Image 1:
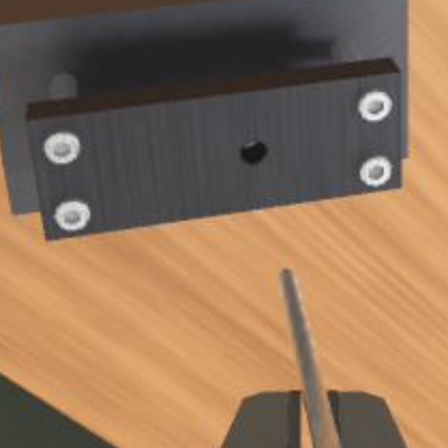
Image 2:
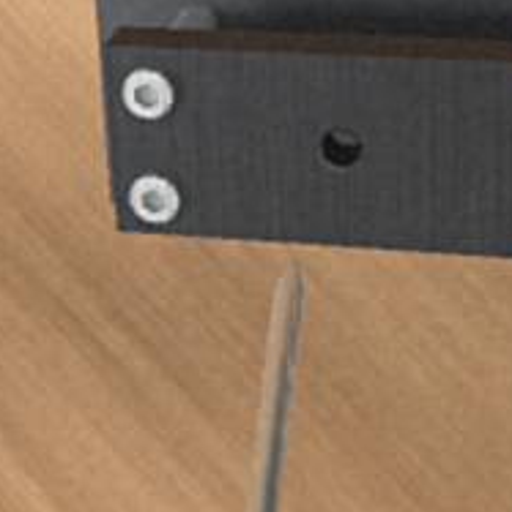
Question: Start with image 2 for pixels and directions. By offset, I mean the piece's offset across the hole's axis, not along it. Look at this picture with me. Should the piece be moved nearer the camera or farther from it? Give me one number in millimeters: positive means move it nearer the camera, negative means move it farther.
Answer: -3 mm

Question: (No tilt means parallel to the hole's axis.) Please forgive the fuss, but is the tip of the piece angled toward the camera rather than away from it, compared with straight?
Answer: Yes

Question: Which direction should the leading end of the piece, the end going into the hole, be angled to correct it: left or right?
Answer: right

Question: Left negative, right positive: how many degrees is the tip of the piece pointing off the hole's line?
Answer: -10°

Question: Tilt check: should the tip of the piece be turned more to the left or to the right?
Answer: right
